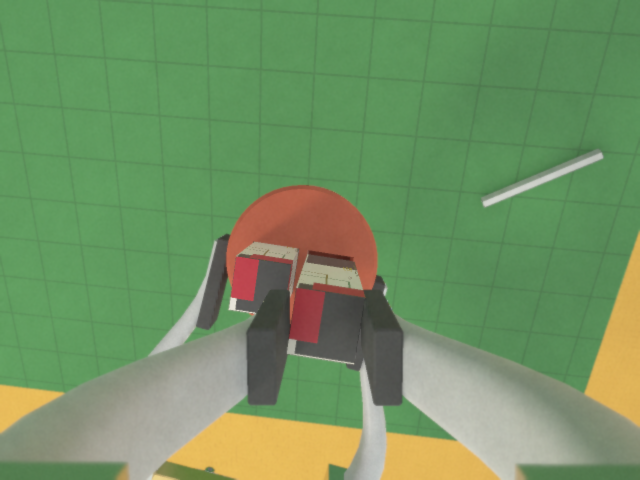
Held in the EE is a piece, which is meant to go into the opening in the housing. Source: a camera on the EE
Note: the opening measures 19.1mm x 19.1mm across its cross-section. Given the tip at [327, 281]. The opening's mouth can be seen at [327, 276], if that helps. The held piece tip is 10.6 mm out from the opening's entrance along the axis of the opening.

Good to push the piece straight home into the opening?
Yes. It's lined up and straight, so push it straight in.
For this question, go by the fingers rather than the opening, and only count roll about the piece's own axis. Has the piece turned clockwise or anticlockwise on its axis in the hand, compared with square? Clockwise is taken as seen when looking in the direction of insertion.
clockwise
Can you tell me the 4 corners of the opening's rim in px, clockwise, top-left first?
[307, 250], [353, 257], [346, 302], [300, 295]
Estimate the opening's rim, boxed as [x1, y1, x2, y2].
[300, 250, 353, 302]
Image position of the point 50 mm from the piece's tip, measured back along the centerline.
[325, 313]
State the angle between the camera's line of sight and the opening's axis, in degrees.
10°
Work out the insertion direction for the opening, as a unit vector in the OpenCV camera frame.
[0.02, -0.11, 0.99]
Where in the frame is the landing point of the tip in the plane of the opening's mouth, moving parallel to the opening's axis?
[327, 276]
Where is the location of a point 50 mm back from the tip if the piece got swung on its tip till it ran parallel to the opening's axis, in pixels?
[326, 313]
